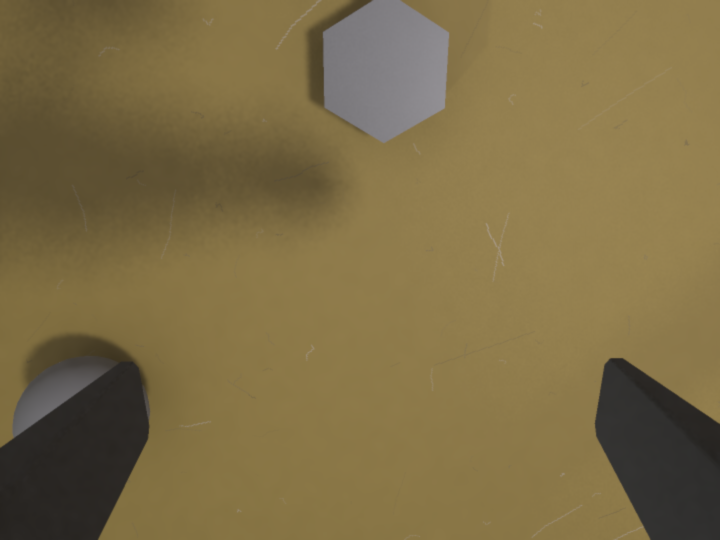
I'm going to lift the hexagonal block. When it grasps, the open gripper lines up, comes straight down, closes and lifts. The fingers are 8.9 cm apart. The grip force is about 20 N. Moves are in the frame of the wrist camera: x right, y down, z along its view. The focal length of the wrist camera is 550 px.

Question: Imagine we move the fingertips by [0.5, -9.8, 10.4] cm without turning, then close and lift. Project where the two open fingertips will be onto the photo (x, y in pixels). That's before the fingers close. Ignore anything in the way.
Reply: [262, 81] and [493, 77]

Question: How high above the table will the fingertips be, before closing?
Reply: 1.7 cm

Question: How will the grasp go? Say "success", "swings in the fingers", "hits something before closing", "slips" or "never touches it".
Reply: success

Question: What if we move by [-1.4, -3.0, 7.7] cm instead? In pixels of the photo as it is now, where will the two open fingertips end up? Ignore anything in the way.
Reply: [193, 255] and [457, 252]
